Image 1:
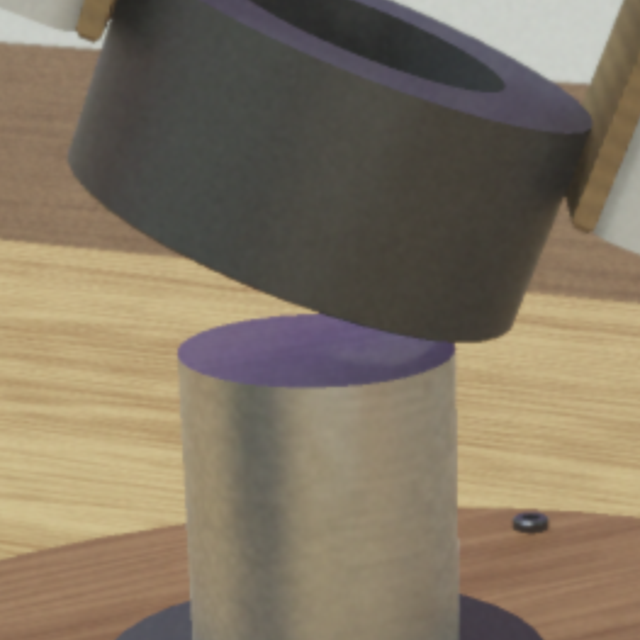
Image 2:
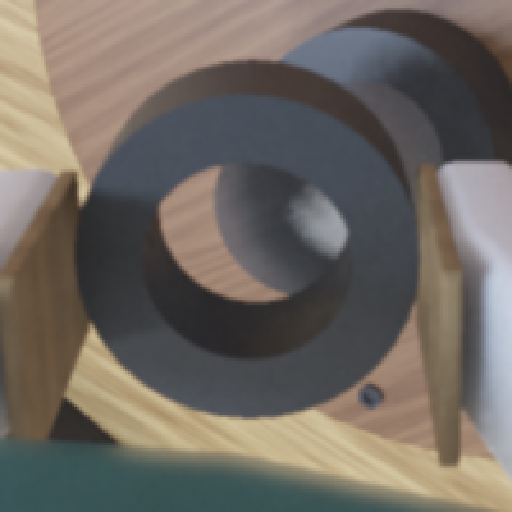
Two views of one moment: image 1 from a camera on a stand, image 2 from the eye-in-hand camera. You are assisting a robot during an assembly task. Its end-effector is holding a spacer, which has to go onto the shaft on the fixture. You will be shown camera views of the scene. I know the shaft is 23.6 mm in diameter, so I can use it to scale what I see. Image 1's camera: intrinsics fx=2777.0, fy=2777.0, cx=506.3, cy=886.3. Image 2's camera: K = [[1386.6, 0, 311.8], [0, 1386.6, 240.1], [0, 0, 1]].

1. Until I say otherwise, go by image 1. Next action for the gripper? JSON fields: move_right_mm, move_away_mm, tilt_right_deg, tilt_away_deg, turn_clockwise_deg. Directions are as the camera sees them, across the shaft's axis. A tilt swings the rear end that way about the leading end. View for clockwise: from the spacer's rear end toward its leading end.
{"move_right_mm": 1.7, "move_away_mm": -2.5, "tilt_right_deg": -21, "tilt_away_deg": 2, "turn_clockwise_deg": 0}
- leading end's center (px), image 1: (293, 240)
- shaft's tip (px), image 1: (316, 349)
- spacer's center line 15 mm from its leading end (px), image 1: (354, 69)
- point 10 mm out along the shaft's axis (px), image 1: (313, 230)
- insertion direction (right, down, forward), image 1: [0.00, 0.90, 0.44]
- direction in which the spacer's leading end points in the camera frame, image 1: [-0.37, 0.84, 0.41]
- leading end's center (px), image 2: (254, 212)
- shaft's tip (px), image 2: (294, 212)
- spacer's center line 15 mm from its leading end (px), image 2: (248, 254)
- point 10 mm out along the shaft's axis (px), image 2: (263, 235)
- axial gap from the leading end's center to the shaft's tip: 8.7 mm
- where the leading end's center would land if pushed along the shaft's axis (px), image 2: (281, 194)
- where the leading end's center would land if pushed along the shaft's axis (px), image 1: (296, 341)
